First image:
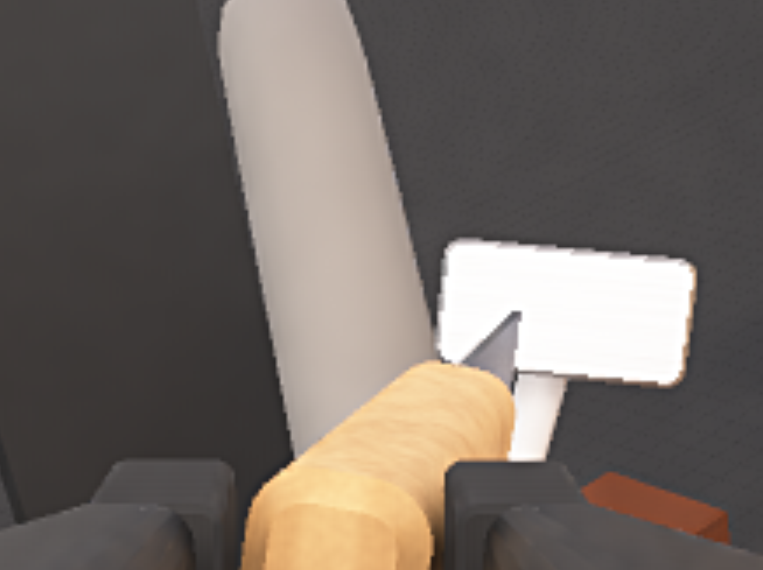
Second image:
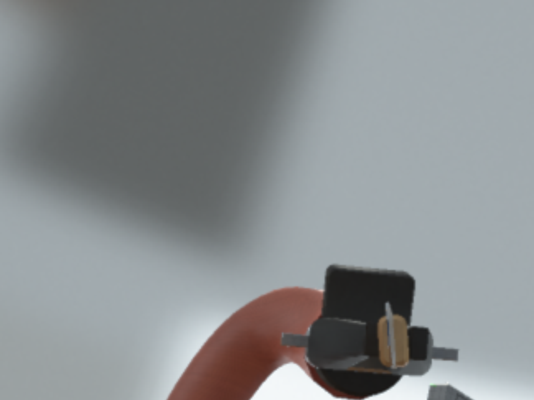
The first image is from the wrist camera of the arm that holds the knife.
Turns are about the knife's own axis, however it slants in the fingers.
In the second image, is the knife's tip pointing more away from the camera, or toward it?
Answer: toward
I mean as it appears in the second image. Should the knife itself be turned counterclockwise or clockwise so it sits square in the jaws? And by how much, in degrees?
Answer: clockwise, 9°
